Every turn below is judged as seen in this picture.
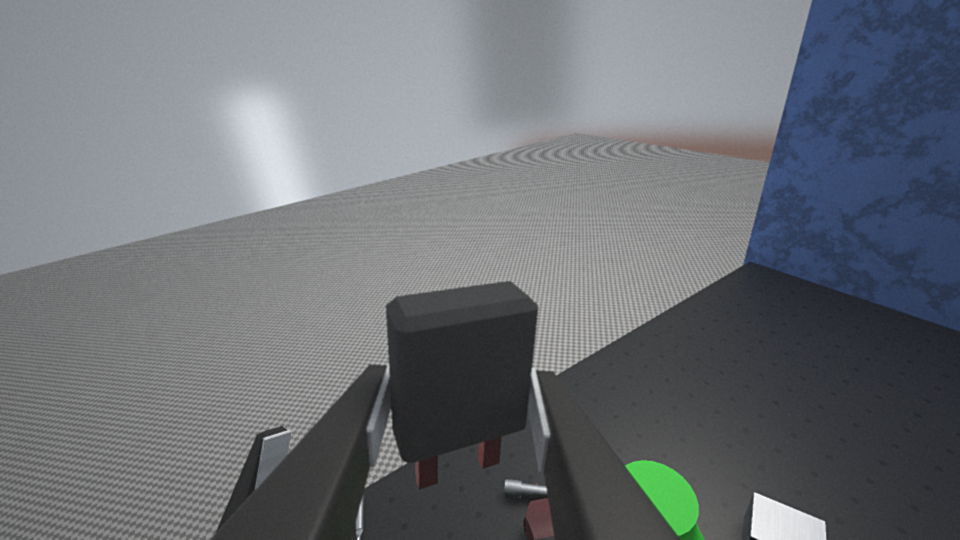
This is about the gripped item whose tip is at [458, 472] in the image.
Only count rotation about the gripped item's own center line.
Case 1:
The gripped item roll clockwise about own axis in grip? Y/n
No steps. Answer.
no
